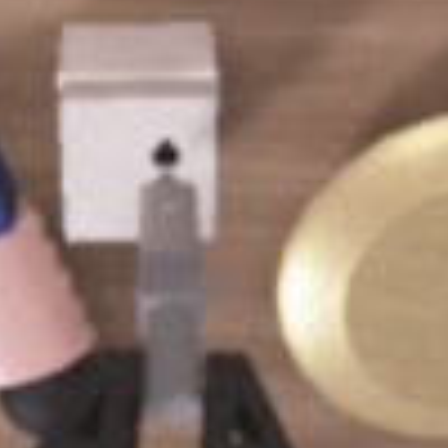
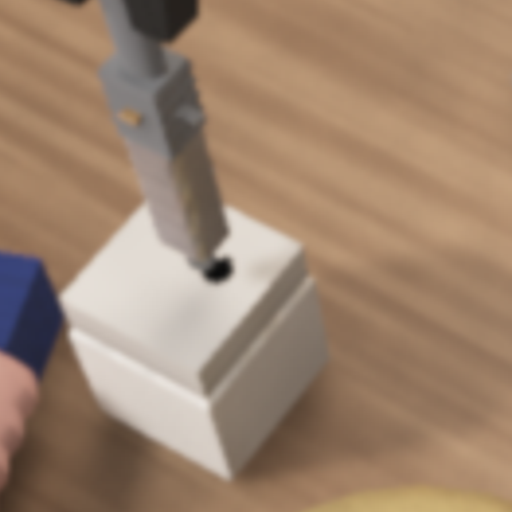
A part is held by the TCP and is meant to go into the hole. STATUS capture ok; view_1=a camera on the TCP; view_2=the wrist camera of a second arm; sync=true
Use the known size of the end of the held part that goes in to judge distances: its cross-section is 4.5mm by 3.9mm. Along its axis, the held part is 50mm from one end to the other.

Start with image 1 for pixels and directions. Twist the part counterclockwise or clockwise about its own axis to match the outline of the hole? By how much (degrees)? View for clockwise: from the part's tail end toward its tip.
Unclear from this view: somewhere between 10 degrees clockwise and 20 degrees counterclockwise. I'd look again from closer, or from another side.
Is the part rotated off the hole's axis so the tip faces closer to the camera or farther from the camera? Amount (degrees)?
0 degrees
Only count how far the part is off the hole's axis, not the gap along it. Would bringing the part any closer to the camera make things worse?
No
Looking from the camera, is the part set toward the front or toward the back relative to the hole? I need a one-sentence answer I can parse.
It is set toward the back.
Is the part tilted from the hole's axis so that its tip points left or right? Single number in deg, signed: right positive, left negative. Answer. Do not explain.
1
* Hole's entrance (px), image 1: [166, 156]
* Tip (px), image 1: [166, 184]
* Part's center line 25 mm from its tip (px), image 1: [170, 282]
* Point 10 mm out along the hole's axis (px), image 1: [168, 190]
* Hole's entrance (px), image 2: [217, 271]
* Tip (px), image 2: [201, 259]
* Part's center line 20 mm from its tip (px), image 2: [168, 147]
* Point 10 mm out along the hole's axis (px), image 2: [203, 219]
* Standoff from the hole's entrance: 5 mm
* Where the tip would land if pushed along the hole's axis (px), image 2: [208, 282]
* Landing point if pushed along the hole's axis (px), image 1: [165, 168]
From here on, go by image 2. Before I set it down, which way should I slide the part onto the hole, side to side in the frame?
Right
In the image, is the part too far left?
Yes
